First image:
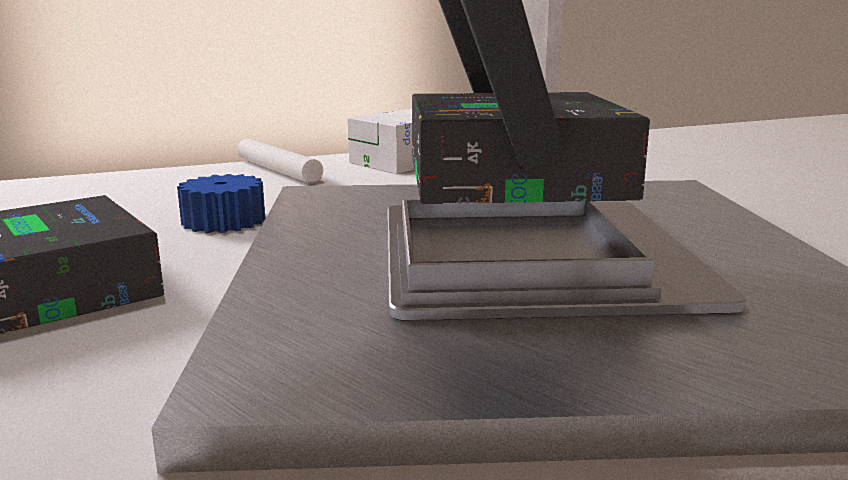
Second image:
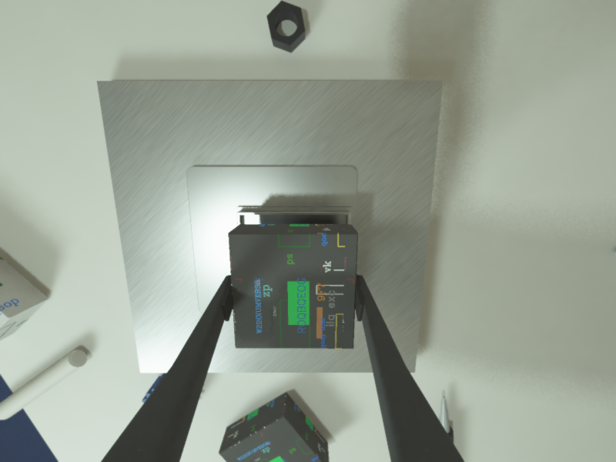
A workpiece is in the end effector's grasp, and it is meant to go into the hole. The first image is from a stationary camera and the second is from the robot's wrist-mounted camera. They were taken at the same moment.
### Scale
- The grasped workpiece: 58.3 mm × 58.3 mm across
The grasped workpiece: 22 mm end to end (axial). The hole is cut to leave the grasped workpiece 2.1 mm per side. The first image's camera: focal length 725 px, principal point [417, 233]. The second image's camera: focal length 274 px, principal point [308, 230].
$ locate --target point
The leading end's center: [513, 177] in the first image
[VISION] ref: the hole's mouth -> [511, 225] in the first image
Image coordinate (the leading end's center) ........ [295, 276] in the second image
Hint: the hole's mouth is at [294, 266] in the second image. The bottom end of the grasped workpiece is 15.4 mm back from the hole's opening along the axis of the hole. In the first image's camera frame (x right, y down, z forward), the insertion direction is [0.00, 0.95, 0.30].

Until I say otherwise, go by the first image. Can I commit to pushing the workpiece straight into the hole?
No. Shift the workpiece 1.8 mm away from the camera. Then slide it straight in.
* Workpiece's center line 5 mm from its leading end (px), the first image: [513, 161]
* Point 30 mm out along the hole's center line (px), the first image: [515, 127]
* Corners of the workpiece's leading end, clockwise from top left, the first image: [414, 159], [582, 157], [639, 200], [422, 204]
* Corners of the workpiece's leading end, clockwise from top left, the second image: [240, 225], [350, 225], [346, 324], [246, 323]
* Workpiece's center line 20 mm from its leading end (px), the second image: [293, 292]
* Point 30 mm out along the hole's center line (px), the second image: [291, 287]
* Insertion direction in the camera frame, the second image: [0.00, -0.21, 0.98]
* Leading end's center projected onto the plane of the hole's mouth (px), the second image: [297, 266]
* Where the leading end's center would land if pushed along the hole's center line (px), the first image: [511, 226]
